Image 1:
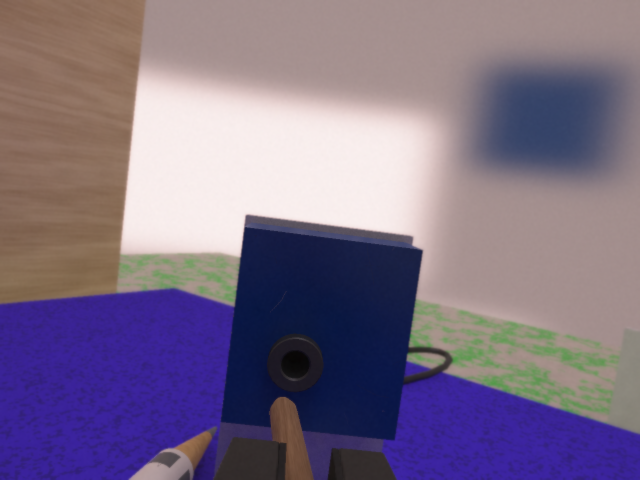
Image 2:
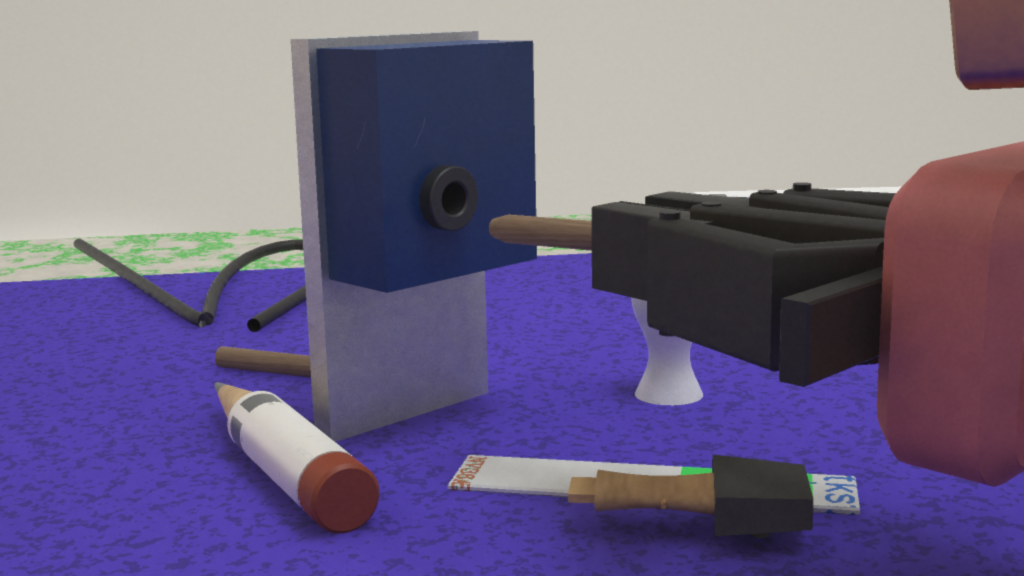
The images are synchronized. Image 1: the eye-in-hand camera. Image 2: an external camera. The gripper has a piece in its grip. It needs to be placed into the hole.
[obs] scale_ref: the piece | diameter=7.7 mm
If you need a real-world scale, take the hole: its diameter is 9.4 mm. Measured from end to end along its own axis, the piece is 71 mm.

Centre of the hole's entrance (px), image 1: [295, 365]
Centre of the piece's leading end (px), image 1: [282, 405]
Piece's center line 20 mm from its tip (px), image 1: [287, 436]
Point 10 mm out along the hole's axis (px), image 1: [295, 376]
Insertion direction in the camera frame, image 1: [-0.05, -0.09, 1.00]
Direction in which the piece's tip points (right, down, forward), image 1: [-0.14, -0.06, 0.99]
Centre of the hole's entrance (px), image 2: [455, 198]
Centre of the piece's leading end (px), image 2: [495, 227]
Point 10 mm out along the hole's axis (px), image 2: [479, 202]
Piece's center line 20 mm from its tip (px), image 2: [552, 232]
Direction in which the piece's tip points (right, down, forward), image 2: [-0.76, -0.09, 0.64]
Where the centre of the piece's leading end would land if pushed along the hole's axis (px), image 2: [448, 220]
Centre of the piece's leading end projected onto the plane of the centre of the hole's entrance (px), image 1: [283, 381]
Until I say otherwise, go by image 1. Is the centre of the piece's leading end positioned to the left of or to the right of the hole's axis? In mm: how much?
4 mm left
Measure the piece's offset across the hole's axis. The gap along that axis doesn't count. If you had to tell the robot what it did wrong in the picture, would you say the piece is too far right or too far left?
I'd say it's too far left.
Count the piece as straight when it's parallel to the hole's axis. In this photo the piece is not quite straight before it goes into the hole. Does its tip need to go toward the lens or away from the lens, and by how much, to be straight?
Toward the lens, 2°
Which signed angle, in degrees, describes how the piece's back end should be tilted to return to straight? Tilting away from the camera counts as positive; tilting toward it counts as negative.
+2°
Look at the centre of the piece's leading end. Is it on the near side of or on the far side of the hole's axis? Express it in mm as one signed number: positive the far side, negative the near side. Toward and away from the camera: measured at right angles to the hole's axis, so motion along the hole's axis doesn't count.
5
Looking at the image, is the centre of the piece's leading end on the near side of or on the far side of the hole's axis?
Far side
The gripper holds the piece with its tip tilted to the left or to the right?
The tip is tilted to the left.
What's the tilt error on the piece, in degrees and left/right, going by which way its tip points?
5° left
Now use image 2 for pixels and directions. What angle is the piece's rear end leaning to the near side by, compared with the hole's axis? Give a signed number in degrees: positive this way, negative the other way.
-5
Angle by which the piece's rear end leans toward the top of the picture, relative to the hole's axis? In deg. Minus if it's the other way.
3
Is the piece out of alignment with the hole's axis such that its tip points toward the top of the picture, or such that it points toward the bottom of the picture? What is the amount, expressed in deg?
3° down
